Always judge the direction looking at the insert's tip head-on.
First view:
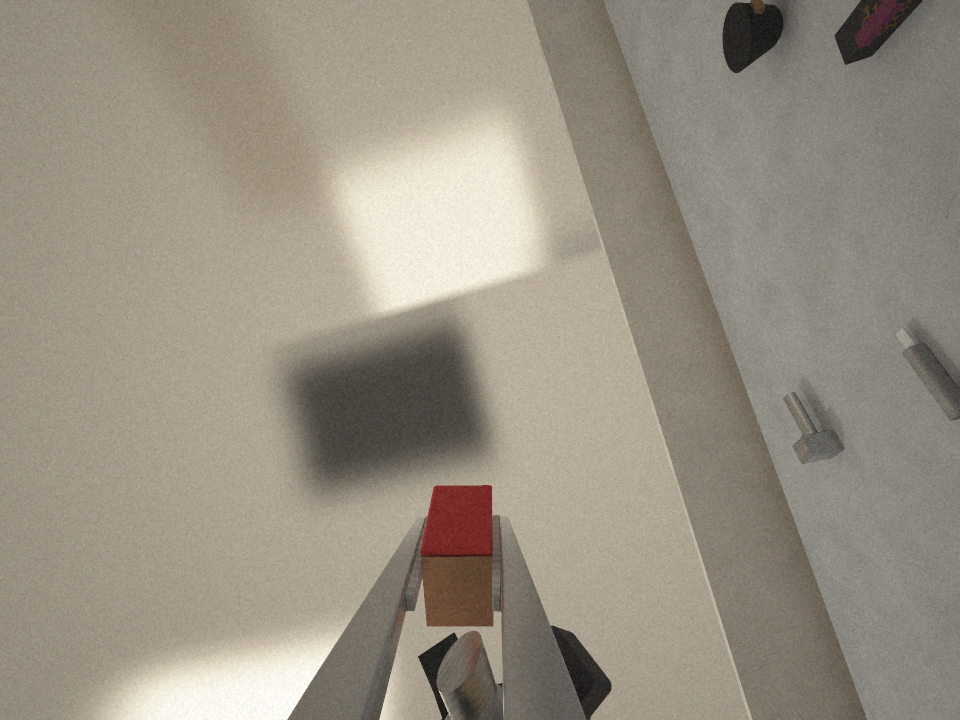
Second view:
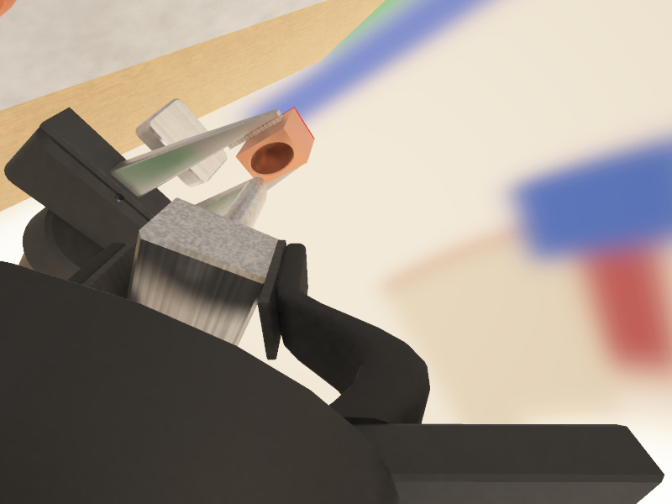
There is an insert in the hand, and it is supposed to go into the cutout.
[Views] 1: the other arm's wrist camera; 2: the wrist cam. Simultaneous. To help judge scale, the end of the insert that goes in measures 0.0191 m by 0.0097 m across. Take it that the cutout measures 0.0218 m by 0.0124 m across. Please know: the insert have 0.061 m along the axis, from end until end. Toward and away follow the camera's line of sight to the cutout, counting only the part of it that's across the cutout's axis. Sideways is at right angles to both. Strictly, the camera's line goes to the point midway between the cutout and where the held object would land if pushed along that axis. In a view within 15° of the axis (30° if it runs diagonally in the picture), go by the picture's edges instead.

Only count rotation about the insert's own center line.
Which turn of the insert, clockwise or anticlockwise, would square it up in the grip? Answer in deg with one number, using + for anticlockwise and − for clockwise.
-26.1

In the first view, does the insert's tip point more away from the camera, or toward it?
Toward
